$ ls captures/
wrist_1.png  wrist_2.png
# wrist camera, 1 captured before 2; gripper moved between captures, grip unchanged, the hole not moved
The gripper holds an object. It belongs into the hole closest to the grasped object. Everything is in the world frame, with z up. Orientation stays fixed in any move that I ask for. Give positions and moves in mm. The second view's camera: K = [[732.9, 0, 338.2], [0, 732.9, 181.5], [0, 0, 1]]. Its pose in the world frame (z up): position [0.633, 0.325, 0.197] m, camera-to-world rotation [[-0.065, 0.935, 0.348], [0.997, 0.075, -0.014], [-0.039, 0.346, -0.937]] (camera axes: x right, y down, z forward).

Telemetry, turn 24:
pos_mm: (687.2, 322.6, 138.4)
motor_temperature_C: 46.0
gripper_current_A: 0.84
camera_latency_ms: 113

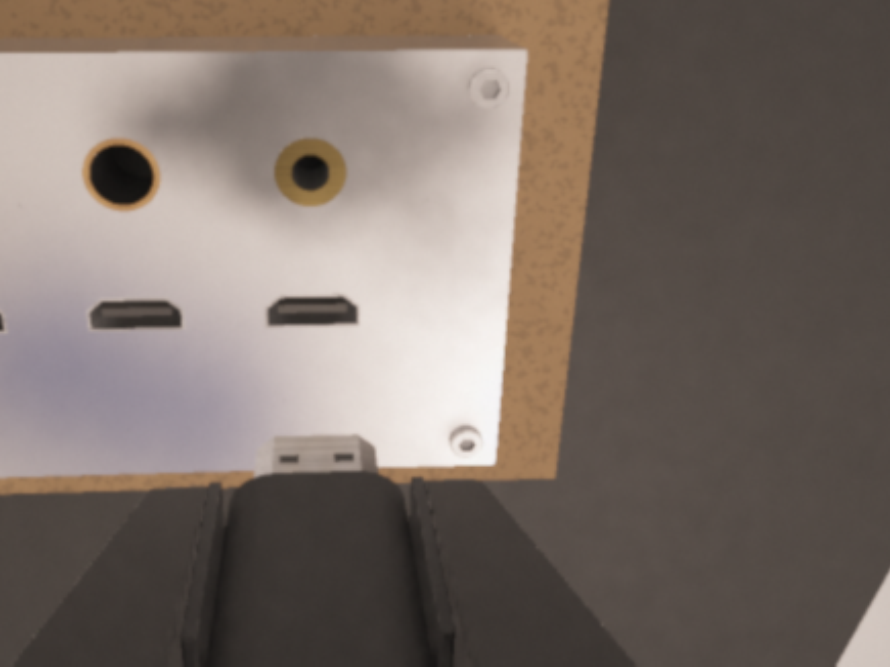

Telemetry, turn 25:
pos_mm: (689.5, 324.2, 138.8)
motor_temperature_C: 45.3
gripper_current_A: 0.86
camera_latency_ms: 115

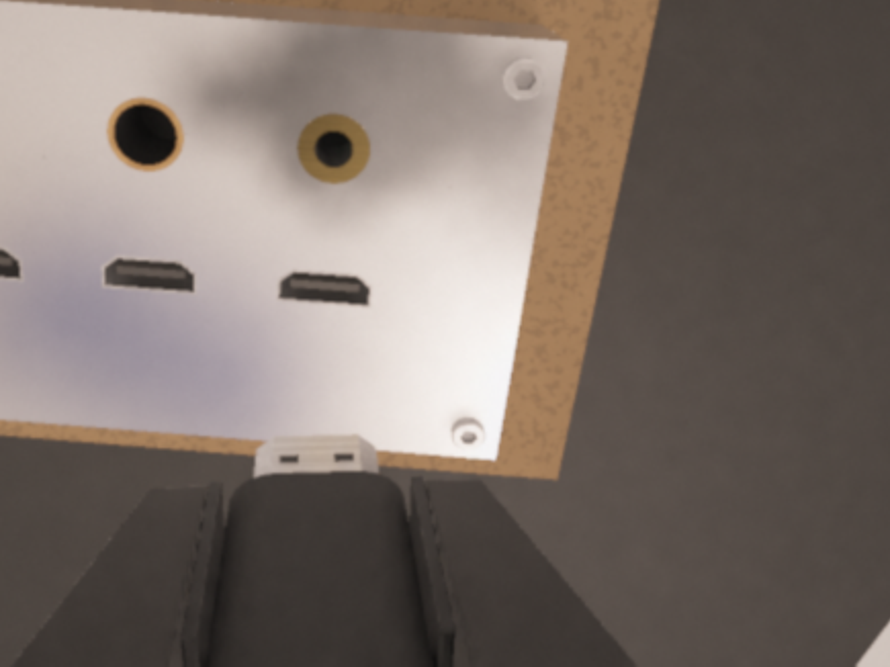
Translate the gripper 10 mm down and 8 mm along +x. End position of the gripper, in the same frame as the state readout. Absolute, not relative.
(697.5, 324.2, 128.8)

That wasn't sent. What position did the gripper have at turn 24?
(687.2, 322.6, 138.4)
